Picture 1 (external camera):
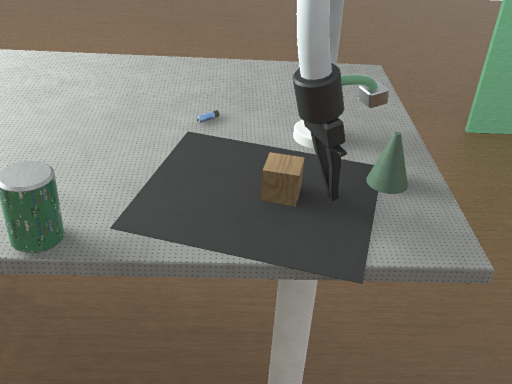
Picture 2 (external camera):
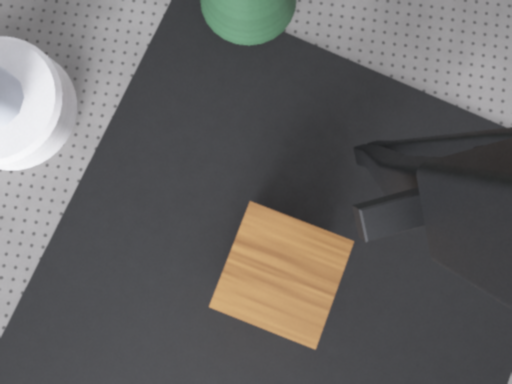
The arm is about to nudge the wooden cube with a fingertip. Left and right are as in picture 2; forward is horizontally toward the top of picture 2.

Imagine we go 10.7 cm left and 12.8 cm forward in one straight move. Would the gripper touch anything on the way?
Yes.
